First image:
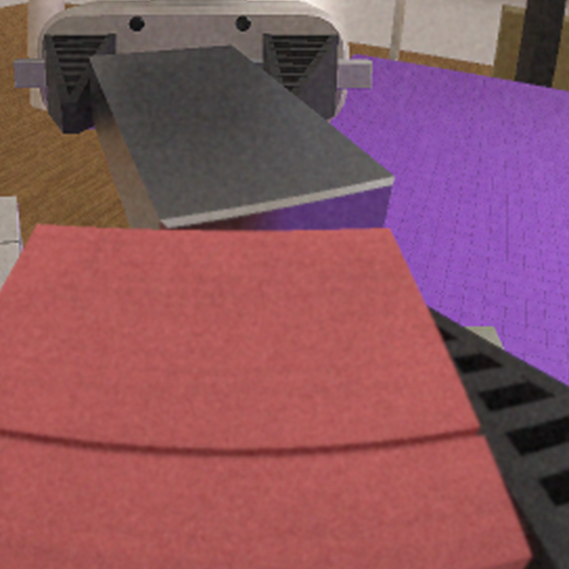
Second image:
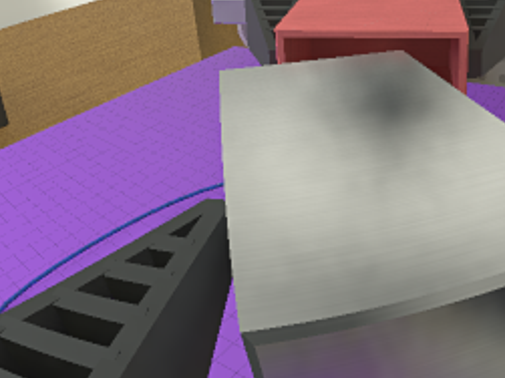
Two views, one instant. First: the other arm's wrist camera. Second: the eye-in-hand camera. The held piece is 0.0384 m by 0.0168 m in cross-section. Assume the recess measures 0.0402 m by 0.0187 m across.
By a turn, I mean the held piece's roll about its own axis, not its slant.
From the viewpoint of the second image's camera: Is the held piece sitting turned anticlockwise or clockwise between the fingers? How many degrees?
anticlockwise, 2 deg

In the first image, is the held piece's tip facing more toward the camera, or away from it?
toward

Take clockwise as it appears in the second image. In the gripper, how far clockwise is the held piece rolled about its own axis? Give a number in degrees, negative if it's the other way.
-2

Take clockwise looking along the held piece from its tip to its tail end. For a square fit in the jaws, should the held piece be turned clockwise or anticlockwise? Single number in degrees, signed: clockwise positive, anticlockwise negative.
-2
